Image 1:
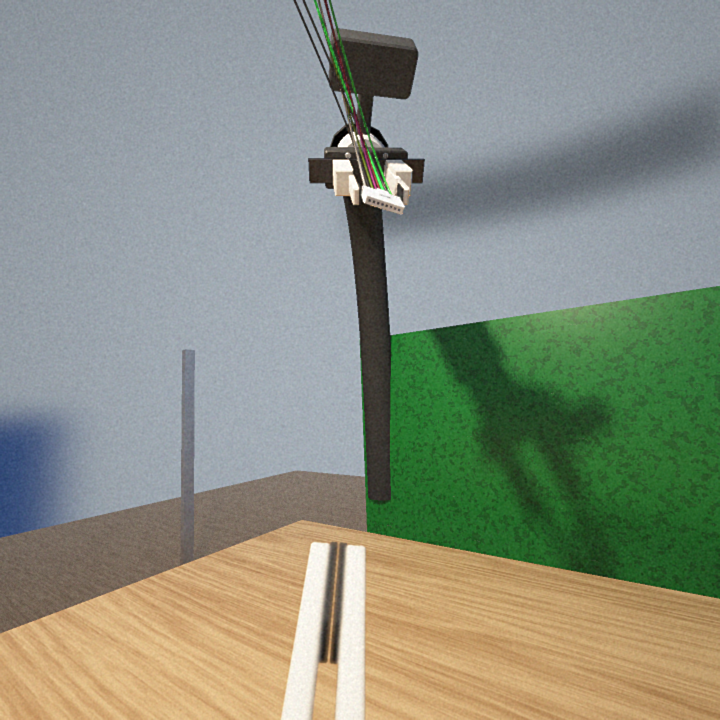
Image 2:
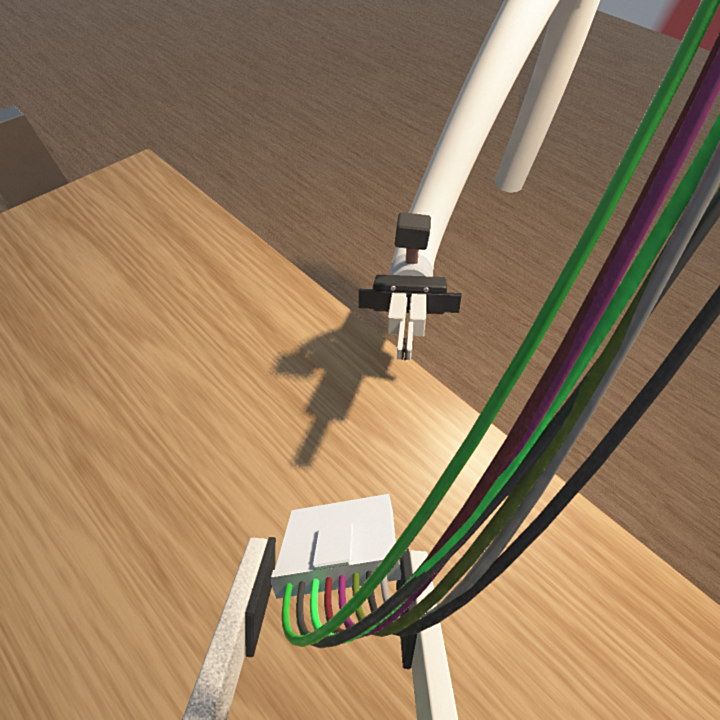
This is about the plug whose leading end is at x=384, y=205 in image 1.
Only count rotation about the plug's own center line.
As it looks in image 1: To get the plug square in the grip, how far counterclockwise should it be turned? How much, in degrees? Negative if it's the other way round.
17

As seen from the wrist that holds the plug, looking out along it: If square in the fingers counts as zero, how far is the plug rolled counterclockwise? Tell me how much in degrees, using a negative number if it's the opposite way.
17

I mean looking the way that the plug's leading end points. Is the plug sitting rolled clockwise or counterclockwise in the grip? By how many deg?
Counterclockwise, 17°
